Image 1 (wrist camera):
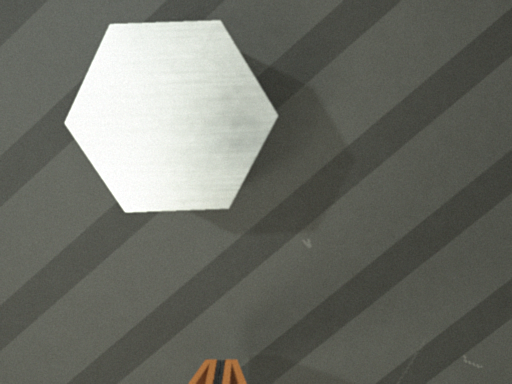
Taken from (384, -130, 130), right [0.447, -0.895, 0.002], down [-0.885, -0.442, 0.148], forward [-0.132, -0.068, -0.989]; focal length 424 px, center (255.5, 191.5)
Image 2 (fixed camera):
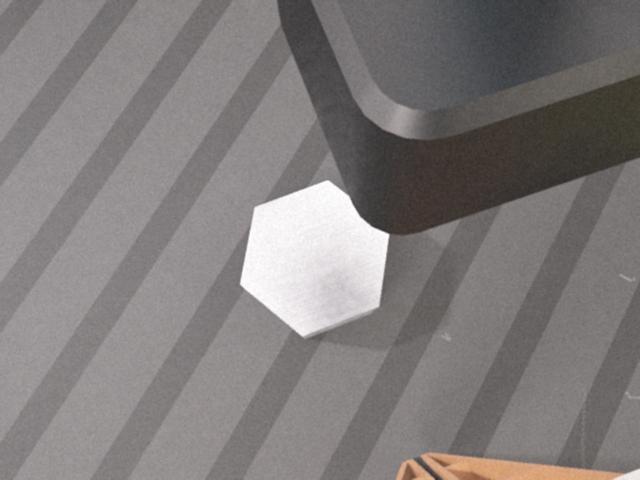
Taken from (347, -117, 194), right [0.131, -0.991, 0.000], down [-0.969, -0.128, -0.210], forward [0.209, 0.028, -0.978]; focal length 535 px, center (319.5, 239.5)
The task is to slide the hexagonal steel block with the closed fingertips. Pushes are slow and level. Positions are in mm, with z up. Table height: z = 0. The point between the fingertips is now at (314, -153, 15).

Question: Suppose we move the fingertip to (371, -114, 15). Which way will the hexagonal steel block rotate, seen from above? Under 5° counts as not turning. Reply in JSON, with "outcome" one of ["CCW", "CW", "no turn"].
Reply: {"outcome": "no turn"}

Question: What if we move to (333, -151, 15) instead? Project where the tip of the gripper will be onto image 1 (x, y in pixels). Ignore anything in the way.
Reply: (243, 321)
